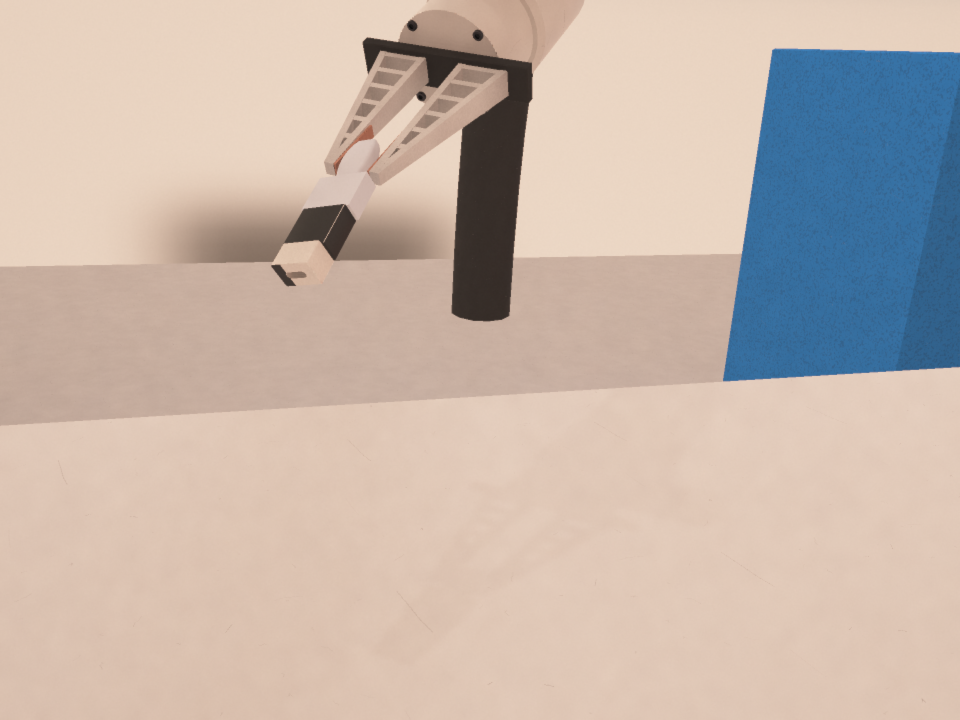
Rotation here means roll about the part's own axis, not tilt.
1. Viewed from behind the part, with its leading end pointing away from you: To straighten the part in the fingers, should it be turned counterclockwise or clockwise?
Counterclockwise
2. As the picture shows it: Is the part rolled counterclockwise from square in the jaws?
Yes
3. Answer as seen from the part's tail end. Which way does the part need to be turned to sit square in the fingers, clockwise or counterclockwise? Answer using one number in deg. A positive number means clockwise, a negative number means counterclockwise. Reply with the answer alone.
-16.5
